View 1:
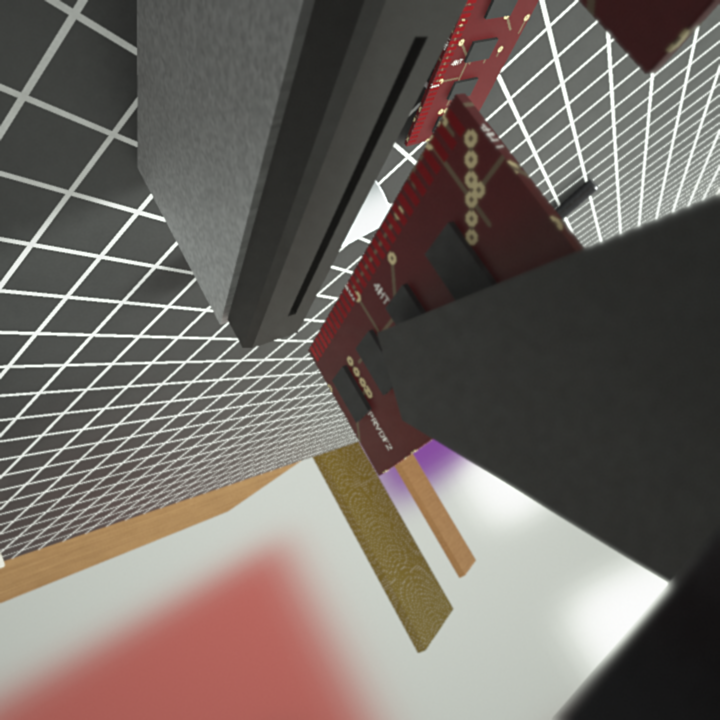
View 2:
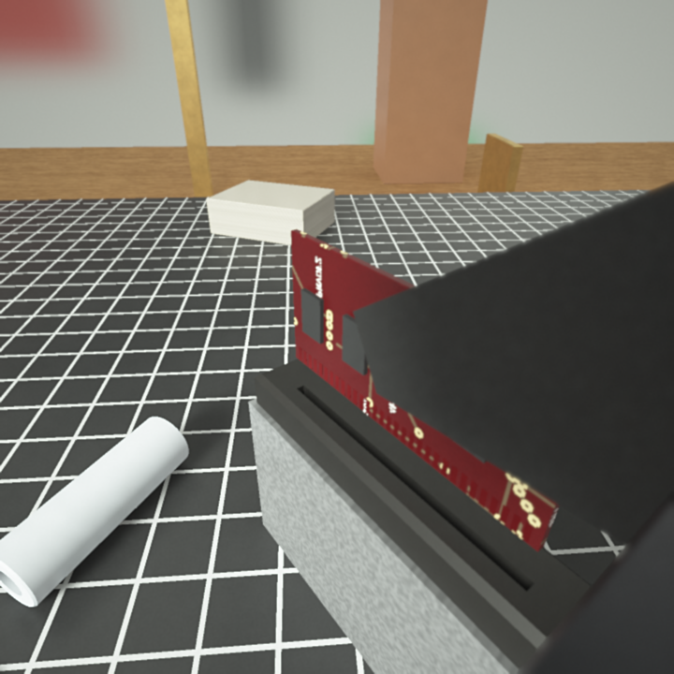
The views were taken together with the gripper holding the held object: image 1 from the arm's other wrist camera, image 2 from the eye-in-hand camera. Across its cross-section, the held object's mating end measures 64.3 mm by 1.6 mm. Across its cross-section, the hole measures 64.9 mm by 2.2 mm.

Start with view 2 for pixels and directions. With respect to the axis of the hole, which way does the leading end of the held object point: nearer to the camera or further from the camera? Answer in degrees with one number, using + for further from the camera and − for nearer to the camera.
0
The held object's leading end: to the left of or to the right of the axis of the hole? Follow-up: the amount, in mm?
0.2 mm left
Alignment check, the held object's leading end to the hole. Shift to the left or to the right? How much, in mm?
0.2 mm right
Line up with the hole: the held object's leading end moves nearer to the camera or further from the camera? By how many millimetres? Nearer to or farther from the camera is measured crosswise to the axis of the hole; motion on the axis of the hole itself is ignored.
0.2 mm nearer
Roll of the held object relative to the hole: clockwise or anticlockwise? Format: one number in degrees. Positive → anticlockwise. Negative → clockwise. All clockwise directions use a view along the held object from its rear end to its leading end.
0
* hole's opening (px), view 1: [337, 217]
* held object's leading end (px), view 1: [362, 259]
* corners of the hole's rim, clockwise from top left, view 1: [412, 41], [425, 41], [296, 312], [287, 315]
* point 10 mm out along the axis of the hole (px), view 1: [365, 262]
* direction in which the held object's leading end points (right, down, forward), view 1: [-0.49, -0.83, 0.25]
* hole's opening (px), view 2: [389, 464]
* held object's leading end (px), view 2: [391, 430]
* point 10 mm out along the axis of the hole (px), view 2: [392, 427]
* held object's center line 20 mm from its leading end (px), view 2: [399, 343]
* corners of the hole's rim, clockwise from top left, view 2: [297, 389], [305, 386], [531, 580], [523, 588]
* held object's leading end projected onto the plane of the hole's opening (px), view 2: [388, 463]
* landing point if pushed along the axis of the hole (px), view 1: [336, 218]
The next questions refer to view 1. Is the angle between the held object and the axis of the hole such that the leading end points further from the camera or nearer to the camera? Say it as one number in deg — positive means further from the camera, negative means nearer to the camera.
0
